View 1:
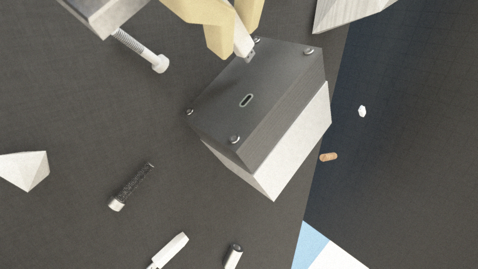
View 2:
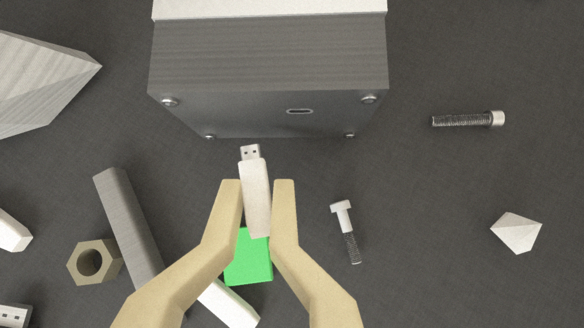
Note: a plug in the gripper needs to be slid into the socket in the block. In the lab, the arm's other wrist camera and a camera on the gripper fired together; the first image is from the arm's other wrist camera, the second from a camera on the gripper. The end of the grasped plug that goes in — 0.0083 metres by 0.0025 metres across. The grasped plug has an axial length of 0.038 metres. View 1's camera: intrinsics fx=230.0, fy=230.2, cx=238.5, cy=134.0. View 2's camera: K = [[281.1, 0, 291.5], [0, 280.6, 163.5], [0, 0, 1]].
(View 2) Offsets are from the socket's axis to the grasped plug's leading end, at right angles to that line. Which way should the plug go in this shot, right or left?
It should go right.
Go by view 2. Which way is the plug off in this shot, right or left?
It's off to the left.
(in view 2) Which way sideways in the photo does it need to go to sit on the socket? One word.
right
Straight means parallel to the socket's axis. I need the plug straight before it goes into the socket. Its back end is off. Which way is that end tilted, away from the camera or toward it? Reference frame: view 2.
Toward the camera.
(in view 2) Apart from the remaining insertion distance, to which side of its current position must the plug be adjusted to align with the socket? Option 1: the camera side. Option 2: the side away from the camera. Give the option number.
1
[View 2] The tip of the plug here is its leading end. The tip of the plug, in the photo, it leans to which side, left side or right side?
left
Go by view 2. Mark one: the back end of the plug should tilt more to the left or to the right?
left
